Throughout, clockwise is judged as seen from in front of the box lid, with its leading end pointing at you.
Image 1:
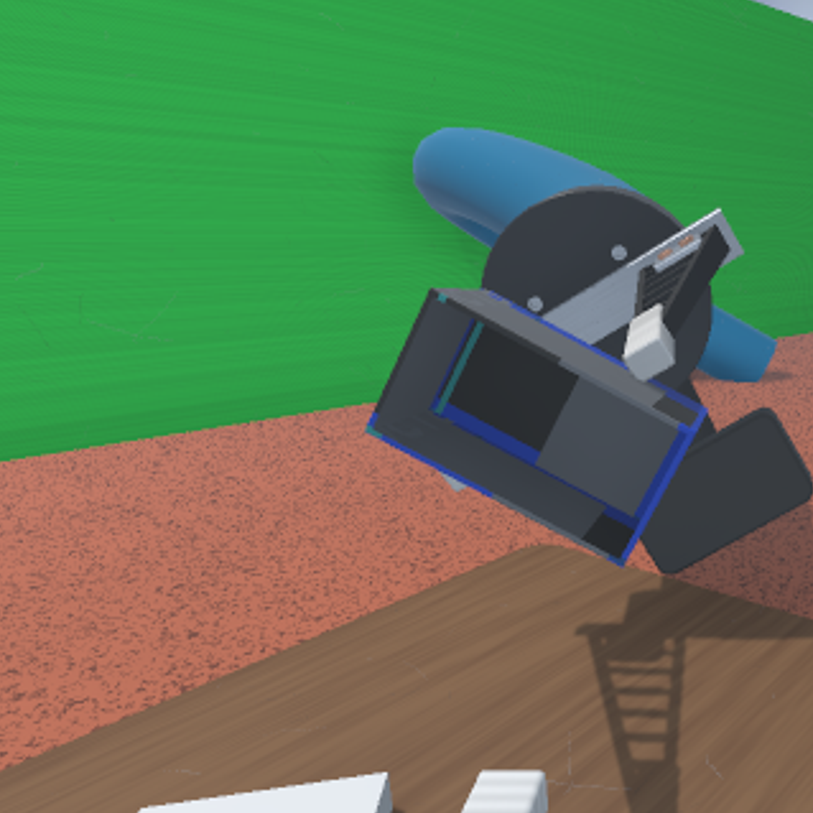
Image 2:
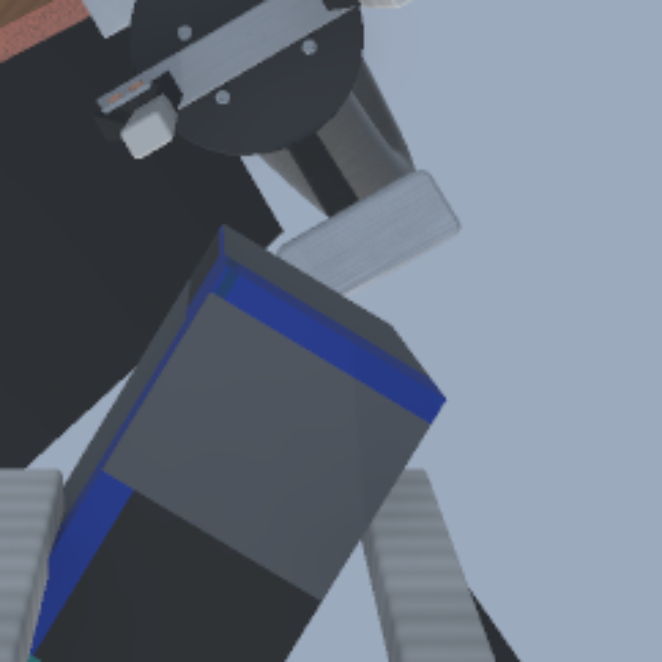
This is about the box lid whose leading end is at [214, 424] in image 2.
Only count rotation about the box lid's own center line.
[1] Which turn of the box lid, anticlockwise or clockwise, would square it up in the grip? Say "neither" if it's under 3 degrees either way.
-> clockwise
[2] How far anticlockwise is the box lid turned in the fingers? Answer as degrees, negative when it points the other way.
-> 31
